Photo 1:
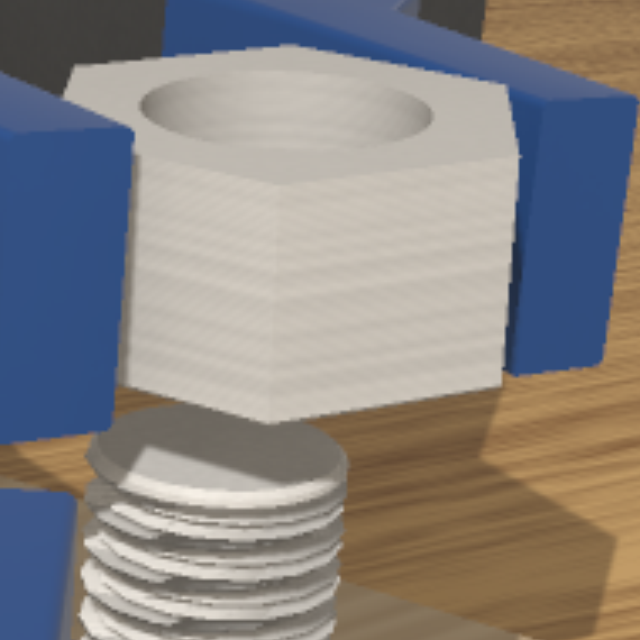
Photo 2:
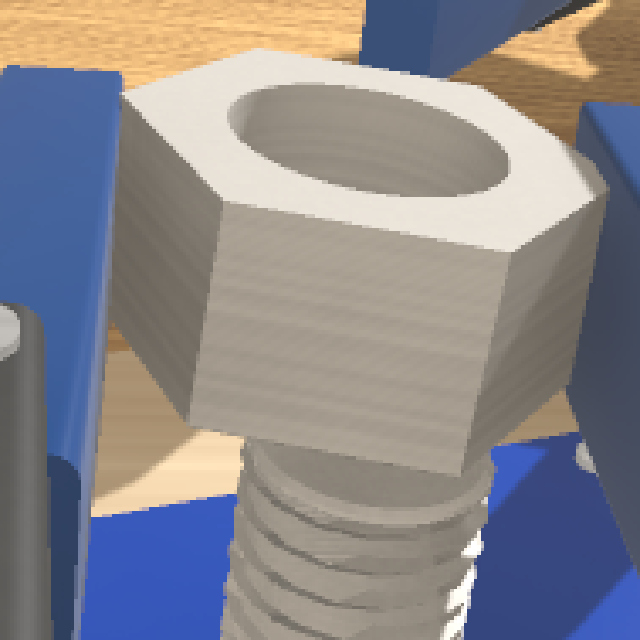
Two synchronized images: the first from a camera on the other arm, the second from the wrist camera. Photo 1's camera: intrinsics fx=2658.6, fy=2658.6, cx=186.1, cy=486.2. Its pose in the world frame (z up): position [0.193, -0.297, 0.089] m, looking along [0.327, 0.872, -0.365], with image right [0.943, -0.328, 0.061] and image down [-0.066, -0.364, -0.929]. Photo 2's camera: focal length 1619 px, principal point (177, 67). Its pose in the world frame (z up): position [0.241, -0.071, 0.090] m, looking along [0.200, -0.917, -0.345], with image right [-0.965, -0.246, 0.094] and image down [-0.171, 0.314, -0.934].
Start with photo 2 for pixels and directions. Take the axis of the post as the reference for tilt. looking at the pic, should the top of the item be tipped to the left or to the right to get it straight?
left
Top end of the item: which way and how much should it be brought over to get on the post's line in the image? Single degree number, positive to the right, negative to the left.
-3°
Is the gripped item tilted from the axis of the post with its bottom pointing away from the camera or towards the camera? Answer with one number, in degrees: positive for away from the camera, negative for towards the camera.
-1
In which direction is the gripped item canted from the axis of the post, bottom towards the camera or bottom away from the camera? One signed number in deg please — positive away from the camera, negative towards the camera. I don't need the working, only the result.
-1
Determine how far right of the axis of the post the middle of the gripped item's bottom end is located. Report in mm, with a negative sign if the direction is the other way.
-3.5
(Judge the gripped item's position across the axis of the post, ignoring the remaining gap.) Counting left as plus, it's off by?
3.5 mm
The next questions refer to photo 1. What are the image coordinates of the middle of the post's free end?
(219, 445)
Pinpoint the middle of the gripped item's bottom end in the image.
(276, 333)
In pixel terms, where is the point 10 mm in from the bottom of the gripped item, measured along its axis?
(283, 170)
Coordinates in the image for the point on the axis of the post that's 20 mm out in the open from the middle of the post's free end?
(242, 114)
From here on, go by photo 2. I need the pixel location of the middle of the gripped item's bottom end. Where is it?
(328, 341)
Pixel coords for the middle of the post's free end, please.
(370, 438)
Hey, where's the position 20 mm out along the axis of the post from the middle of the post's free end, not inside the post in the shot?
(416, 144)
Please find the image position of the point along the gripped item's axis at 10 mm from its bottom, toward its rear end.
(357, 192)
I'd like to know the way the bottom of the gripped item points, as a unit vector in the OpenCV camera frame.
[-0.14, 0.93, 0.33]
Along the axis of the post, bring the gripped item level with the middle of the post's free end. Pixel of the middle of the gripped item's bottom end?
(314, 433)
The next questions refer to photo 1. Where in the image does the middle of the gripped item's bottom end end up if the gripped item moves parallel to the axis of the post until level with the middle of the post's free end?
(268, 437)
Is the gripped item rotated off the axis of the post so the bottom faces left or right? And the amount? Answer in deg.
right, 2°
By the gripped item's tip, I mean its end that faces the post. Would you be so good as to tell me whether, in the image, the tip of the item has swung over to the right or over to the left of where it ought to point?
It has swung 2° over to the right.
